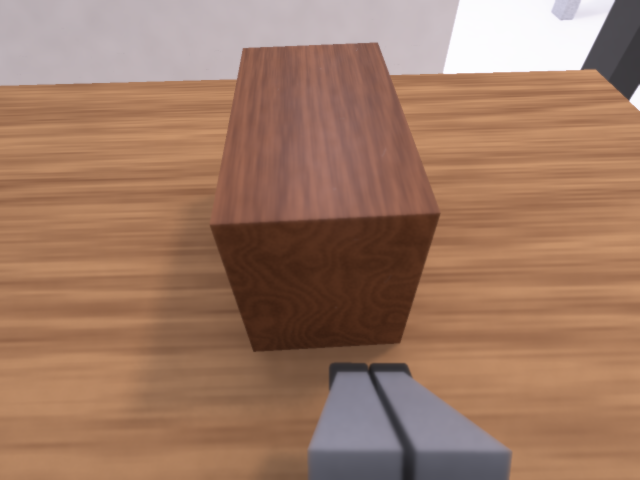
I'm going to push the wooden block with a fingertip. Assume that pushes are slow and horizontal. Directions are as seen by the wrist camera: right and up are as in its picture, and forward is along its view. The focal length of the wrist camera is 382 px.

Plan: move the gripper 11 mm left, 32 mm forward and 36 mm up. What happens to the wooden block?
It slides along with almost no turn.

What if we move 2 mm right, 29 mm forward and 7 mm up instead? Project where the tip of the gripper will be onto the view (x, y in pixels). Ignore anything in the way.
(364, 323)

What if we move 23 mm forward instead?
(358, 350)
